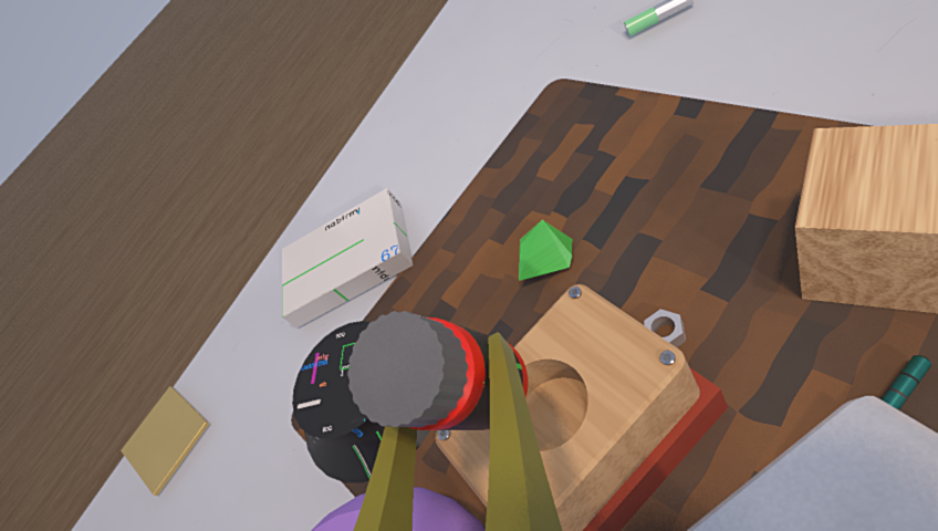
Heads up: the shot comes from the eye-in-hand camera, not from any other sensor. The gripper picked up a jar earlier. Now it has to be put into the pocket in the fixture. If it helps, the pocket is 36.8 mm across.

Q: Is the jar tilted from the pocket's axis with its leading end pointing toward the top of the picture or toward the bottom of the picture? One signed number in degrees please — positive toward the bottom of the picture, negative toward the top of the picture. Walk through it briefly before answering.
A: Leading end at [487, 383]
50 mm back along its center line: [401, 368]
If it were straight, that would be at [402, 307]
The difference has a component of 56.4 px toward the bottom of the picture
At about 3.57 px/mm, that's 56.4 / 3.57 = 15.8 mm
Its rear end leans asin(15.8 / 50) = 18° that way, so its leading end points toward the top of the picture
Final answer: -18

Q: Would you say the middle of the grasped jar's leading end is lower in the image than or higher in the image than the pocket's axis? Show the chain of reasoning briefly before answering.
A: Leading end at [487, 383], pocket at [541, 403]
Gap along the axis ≈ 47.0 mm
Pushed straight in, it lands at [542, 431]
Its miss has a component of 28.0 px toward the bottom of the picture
Scale that way ≈ 2.55 px/mm
Offset = 28.0 / 2.55 = 11.0 mm
Final answer: Lower
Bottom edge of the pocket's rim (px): [545, 451]
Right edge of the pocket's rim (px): [587, 394]
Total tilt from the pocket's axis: 18°
